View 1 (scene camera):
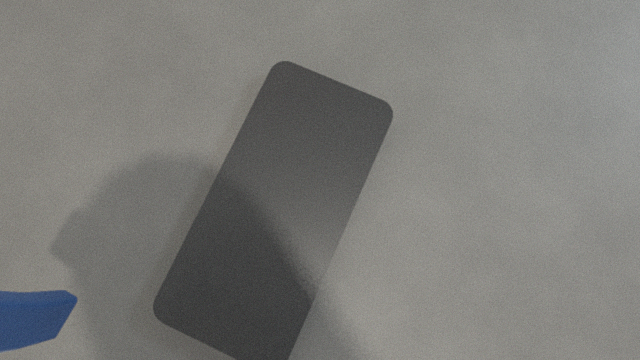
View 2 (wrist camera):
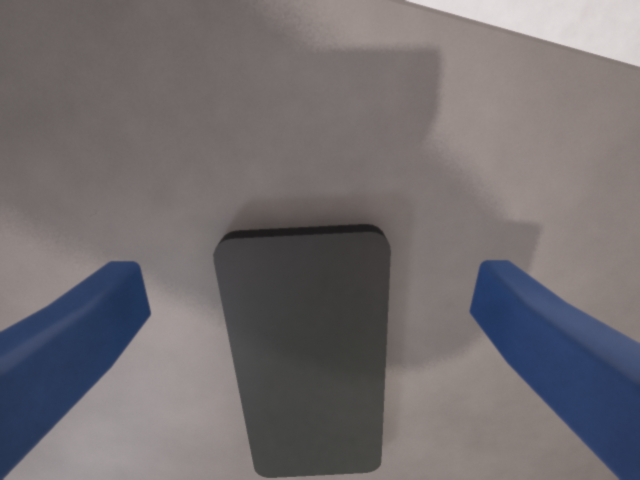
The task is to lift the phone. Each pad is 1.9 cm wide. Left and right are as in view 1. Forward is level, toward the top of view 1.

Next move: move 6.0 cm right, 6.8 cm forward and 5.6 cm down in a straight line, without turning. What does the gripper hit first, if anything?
The phone
